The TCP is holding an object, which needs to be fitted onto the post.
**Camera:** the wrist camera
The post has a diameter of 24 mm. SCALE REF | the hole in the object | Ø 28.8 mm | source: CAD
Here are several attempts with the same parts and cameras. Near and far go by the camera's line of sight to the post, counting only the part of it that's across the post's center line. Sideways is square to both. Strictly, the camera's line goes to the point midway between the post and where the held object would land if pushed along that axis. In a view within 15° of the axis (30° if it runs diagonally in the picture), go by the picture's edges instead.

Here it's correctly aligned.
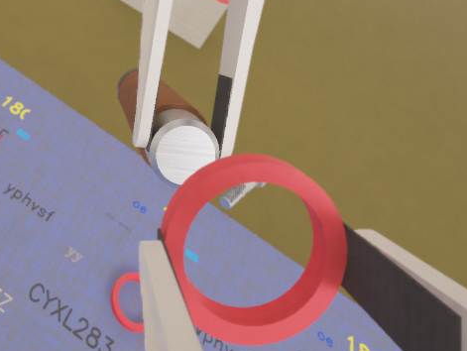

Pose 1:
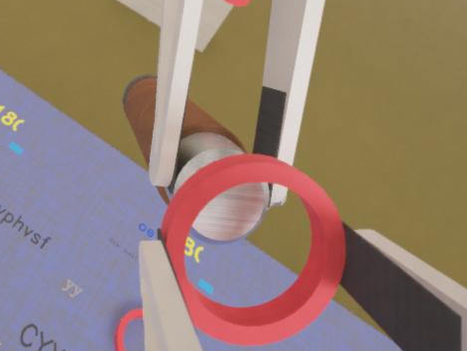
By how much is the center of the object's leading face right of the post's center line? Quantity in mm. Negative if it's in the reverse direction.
-0.1
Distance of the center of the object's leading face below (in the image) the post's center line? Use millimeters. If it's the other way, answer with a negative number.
2.4
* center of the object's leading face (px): (245, 239)
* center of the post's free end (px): (224, 199)

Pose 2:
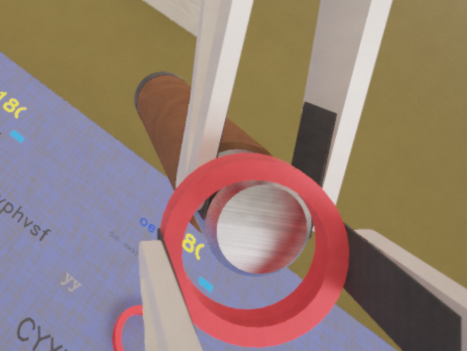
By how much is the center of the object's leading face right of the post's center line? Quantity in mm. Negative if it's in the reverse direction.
-4.0
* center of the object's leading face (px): (246, 240)
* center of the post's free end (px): (262, 229)

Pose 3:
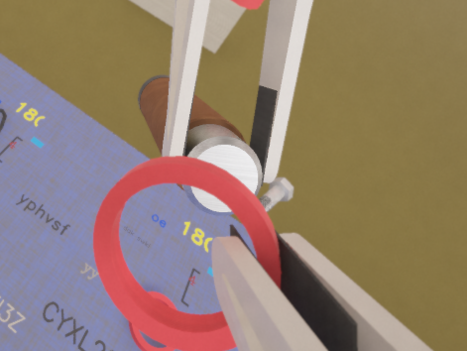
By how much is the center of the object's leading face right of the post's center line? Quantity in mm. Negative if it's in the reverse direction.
-16.1
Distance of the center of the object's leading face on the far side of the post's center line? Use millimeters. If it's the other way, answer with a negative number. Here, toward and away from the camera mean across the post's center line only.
-9.6
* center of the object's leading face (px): (184, 243)
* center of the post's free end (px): (224, 178)

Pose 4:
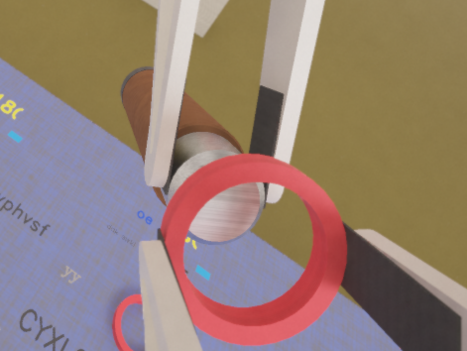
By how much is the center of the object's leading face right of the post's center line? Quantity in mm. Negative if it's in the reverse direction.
0.2
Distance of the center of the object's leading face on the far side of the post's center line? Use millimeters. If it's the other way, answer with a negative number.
2.3
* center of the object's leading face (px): (245, 239)
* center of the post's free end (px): (219, 201)

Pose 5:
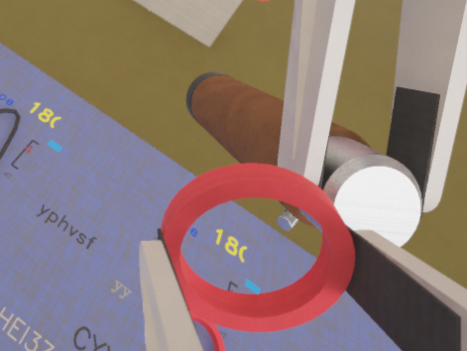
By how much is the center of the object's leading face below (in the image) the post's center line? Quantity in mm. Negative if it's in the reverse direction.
23.2
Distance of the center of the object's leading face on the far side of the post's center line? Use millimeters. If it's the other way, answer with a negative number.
-20.9
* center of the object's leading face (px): (248, 239)
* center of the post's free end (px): (377, 210)

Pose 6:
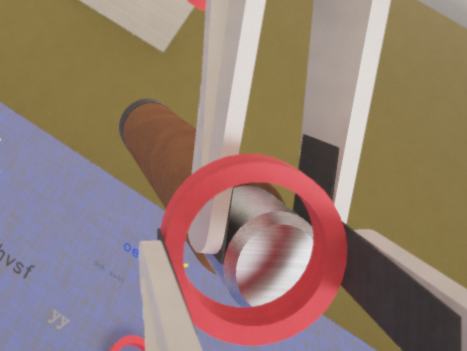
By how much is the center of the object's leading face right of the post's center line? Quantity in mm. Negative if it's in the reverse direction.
-1.0
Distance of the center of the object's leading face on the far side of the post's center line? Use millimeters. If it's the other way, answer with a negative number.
-13.1
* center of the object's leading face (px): (245, 239)
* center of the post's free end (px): (278, 269)
